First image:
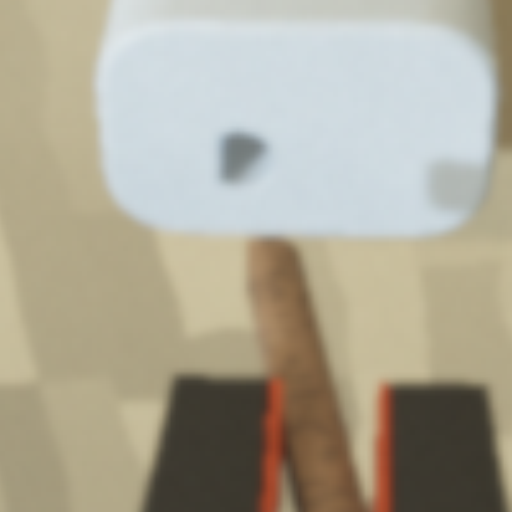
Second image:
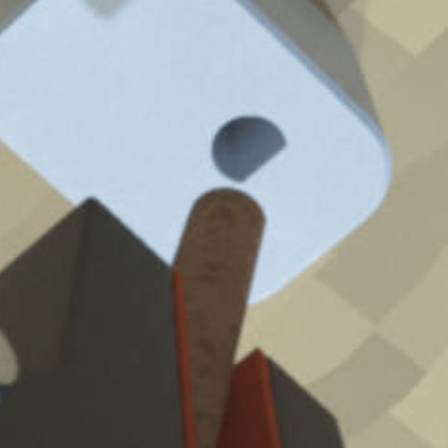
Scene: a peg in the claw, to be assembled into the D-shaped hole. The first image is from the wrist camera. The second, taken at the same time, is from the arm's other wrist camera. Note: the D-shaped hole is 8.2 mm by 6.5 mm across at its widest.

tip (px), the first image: [265, 264]
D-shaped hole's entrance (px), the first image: [240, 160]
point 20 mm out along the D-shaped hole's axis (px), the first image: [228, 279]
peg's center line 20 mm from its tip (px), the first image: [295, 388]
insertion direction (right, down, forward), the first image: [0.03, -0.55, 0.83]
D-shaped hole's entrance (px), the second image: [248, 149]
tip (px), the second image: [227, 223]
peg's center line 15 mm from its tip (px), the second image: [205, 298]
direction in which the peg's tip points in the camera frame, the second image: [0.20, -0.28, 0.94]
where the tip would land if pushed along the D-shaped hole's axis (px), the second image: [216, 133]
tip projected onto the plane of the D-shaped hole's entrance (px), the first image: [274, 153]
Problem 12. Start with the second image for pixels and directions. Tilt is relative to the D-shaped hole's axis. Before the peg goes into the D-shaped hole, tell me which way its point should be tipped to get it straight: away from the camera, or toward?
Toward
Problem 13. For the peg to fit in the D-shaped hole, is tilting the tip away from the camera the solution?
No
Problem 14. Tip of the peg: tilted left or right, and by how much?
Right by 10°
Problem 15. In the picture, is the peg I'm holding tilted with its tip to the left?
No
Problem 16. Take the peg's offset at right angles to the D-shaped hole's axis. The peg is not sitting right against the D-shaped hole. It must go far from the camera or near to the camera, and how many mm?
Far from the camera, by 2.5 mm.
